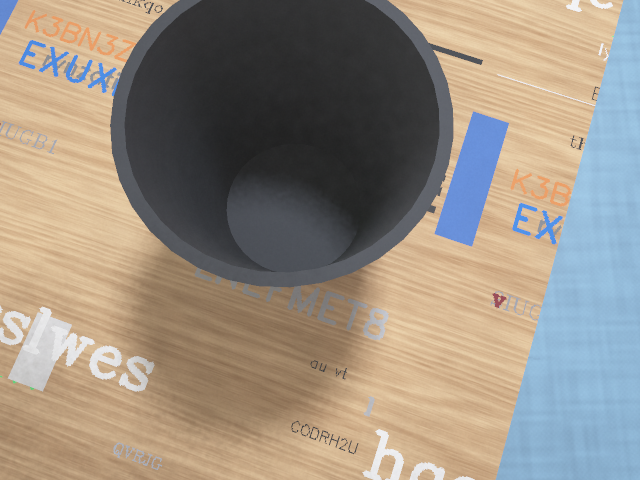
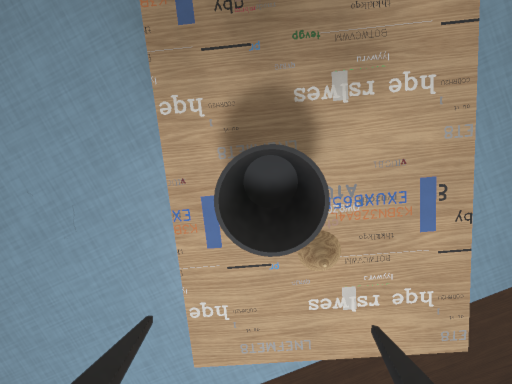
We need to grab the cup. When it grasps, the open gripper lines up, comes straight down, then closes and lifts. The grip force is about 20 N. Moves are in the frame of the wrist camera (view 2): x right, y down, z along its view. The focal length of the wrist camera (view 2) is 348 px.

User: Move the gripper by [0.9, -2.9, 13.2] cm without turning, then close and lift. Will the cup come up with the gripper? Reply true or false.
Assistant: false

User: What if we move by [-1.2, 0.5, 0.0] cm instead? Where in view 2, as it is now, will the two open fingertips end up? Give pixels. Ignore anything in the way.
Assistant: [127, 330] and [345, 339]

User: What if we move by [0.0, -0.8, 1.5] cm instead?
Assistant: [161, 292] and [360, 300]

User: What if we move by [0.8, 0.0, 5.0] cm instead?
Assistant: [190, 288] and [356, 295]
